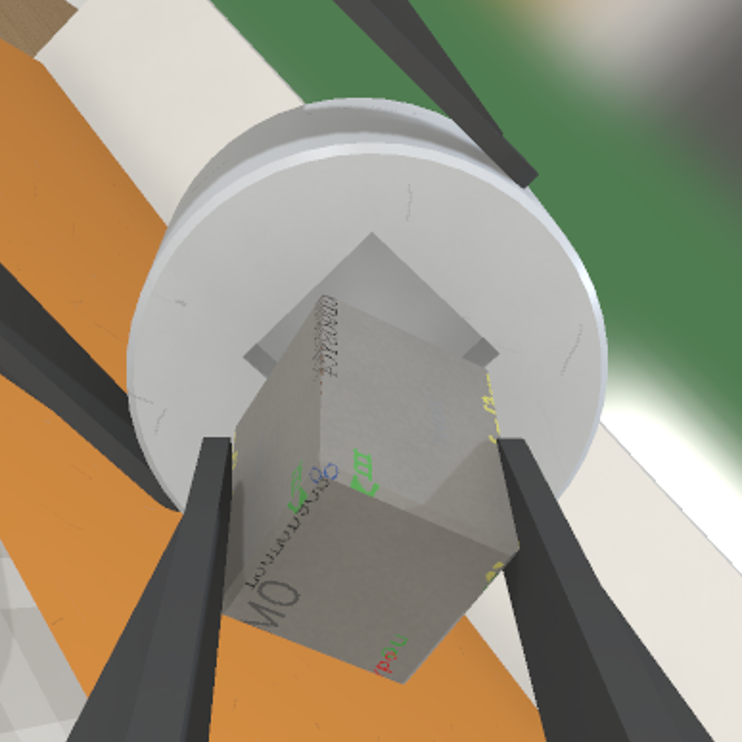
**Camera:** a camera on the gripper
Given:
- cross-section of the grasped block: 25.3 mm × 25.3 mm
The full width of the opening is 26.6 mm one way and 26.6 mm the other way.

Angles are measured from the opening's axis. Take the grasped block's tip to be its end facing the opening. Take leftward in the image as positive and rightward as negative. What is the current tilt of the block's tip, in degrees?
-3°

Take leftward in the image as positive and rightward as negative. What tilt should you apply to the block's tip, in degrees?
3°

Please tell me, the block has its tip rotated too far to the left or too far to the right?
Too far to the right.

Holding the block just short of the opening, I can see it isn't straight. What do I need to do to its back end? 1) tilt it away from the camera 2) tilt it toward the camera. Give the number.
2

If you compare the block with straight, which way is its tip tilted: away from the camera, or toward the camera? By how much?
Toward the camera, 13 degrees

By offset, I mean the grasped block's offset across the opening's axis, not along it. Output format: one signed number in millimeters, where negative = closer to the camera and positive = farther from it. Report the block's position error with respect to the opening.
1.1

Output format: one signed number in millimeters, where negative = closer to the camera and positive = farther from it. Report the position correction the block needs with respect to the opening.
-1.1

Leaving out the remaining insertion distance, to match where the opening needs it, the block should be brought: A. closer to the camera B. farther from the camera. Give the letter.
A

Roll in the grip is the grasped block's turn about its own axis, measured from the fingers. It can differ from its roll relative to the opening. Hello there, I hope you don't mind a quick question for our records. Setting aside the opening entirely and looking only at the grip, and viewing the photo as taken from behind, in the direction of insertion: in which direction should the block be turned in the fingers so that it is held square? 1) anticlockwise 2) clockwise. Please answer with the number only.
1

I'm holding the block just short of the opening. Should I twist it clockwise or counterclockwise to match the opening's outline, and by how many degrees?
Clockwise, 16 degrees.

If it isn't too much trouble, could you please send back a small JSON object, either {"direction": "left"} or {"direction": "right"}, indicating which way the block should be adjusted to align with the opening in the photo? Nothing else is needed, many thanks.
{"direction": "right"}

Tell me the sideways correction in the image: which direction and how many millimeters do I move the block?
Right, 2.4 mm

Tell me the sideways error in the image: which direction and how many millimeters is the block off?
Left, 2.4 mm
